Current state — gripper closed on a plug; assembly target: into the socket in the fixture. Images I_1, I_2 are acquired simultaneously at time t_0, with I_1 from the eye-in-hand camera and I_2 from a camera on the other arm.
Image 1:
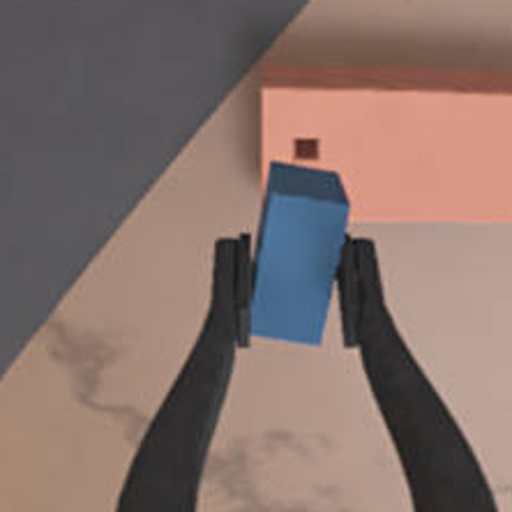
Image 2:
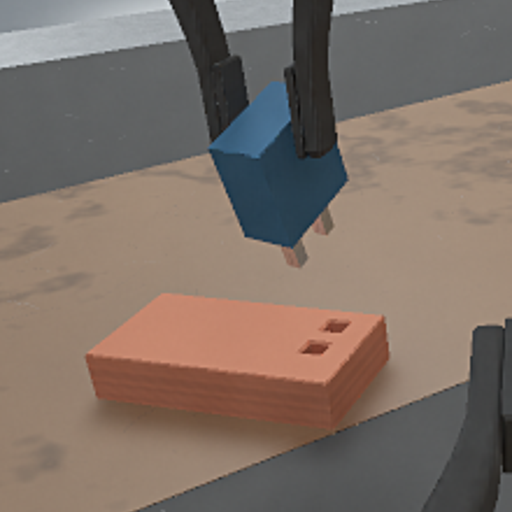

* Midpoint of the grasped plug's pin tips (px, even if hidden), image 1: [290, 212]
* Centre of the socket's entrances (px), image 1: [304, 171]
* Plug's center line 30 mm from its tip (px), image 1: [295, 258]
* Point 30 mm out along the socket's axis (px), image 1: [311, 244]
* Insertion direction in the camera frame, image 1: [0.00, -0.63, 0.78]
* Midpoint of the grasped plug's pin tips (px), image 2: [311, 245]
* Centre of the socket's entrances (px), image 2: [325, 336]
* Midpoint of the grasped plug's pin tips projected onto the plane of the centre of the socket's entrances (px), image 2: [328, 352]
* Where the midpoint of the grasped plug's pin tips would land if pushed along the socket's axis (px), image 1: [286, 143]

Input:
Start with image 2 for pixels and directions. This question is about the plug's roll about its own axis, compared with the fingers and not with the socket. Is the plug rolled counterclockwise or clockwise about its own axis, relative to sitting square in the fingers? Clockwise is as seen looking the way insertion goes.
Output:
Clockwise

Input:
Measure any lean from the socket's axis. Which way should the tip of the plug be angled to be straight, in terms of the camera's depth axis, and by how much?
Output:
Toward the camera, 16°

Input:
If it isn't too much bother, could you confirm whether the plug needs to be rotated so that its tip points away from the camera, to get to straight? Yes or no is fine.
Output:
No

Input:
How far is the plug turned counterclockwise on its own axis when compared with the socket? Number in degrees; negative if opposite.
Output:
-10

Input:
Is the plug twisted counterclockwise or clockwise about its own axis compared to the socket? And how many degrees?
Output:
Clockwise, 10°

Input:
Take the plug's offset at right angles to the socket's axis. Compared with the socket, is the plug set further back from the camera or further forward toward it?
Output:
Further forward

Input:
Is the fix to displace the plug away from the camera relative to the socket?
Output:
Yes

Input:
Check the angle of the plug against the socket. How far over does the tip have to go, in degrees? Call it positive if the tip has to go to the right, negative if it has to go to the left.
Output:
-9°
